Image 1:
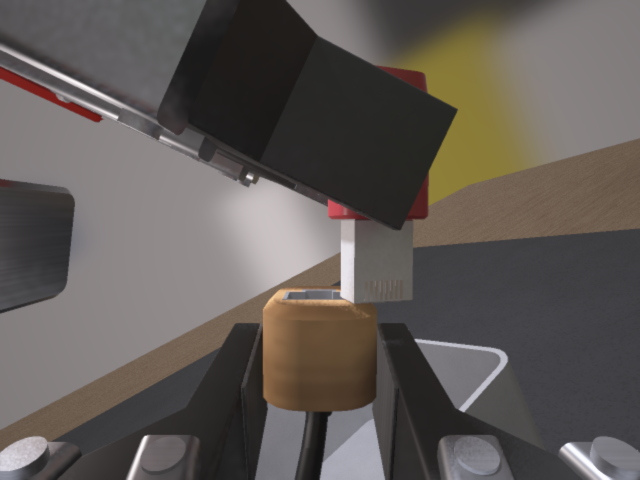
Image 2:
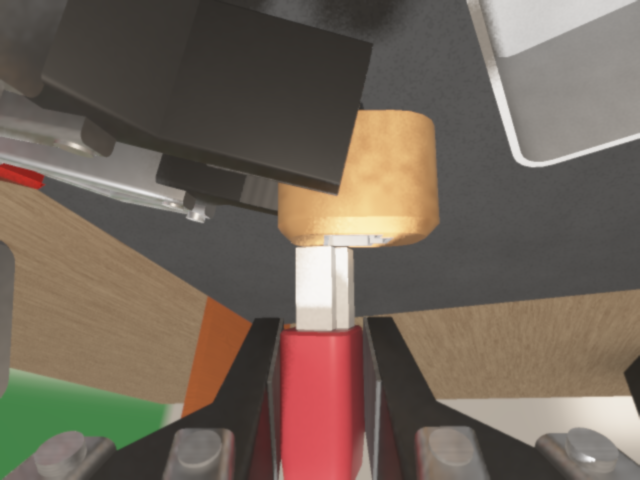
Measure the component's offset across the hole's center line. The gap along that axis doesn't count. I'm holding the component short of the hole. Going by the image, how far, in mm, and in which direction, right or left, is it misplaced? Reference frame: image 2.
5.0 mm, left
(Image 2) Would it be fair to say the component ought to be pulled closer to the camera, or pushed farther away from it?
pulled
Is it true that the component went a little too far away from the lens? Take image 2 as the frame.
Yes
